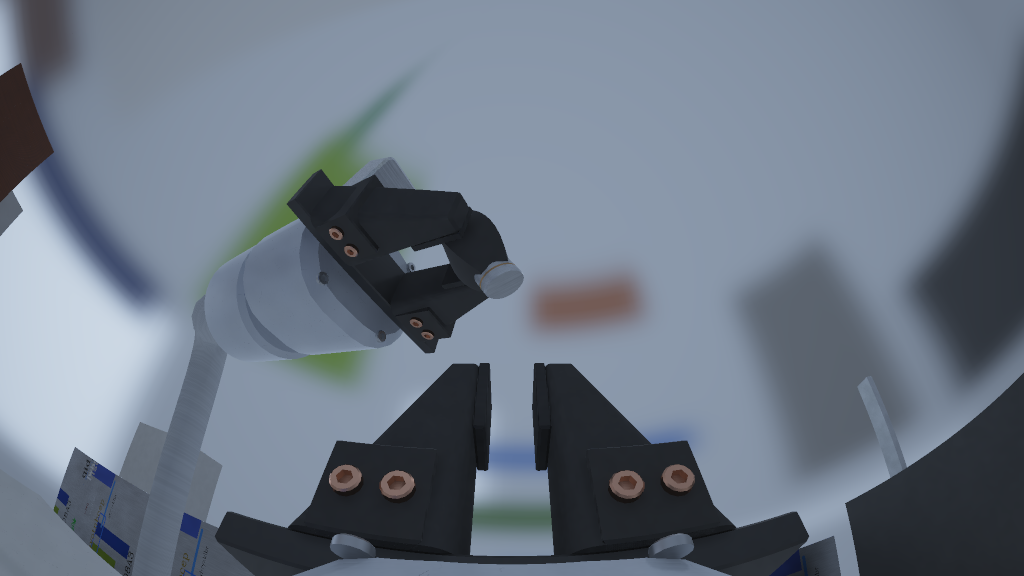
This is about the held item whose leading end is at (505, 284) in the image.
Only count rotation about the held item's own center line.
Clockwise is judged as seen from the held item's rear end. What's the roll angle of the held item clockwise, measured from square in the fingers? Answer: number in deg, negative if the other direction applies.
-12
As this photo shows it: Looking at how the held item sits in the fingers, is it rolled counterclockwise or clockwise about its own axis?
clockwise
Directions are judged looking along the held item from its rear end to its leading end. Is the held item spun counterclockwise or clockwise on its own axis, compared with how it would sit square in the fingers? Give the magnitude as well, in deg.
12° counterclockwise
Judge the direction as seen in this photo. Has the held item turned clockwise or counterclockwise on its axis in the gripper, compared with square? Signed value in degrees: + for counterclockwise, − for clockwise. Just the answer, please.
-12
